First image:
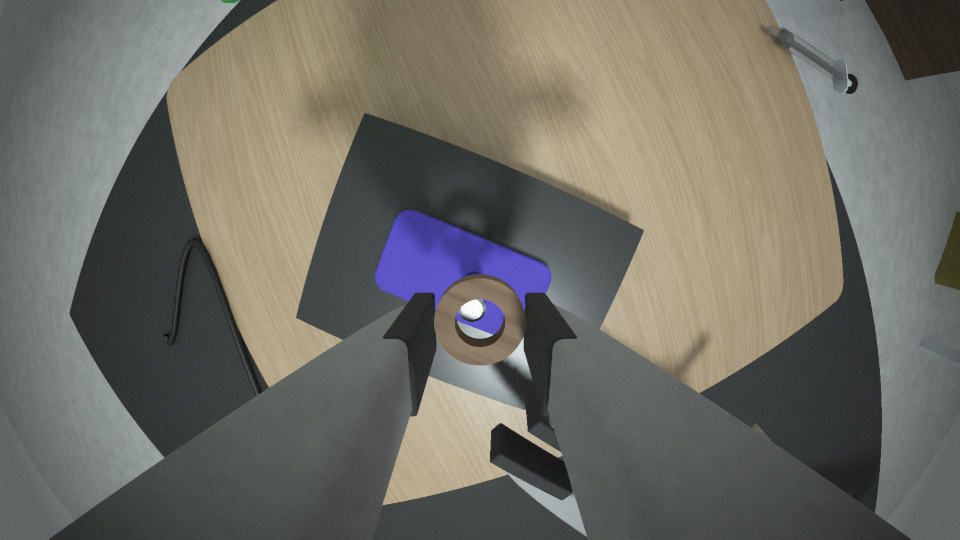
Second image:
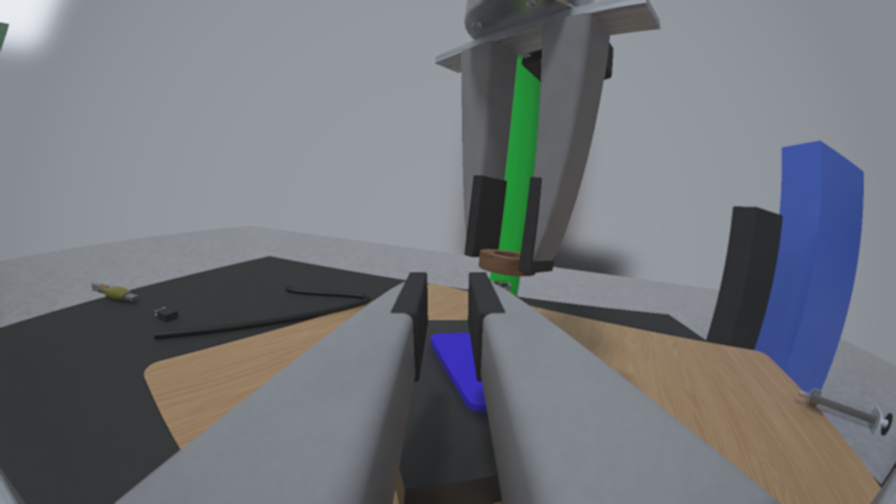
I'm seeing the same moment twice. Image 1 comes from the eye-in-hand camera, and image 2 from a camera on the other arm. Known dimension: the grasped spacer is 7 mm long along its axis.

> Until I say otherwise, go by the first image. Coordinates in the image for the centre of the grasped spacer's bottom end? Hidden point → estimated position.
(479, 316)
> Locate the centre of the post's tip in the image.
(471, 309)
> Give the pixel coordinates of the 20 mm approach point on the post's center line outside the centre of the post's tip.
(470, 329)
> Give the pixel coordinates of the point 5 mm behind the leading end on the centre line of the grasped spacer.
(479, 321)
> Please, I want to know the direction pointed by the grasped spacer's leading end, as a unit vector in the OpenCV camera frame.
[0.00, -0.17, 0.99]
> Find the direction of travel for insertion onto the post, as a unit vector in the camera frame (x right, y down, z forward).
[0.00, -0.17, 0.99]
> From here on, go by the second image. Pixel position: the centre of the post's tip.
(501, 281)
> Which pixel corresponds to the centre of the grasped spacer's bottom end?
(507, 269)
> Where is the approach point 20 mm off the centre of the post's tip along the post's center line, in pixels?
(507, 239)
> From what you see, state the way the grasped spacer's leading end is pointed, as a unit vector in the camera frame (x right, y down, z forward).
[-0.11, 0.98, 0.15]
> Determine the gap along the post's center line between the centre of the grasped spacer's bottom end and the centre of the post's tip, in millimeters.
6.3 mm
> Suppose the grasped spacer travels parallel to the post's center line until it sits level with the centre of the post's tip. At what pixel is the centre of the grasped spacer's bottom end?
(505, 282)
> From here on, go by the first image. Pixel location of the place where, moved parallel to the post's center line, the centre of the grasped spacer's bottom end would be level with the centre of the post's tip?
(479, 310)
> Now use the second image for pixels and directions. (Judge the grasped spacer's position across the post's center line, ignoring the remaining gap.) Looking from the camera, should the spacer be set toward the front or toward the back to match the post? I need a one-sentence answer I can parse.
It should be set toward the back.
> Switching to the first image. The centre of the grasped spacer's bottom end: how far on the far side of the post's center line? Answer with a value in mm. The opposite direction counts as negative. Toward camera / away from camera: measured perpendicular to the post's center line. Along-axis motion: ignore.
0.4
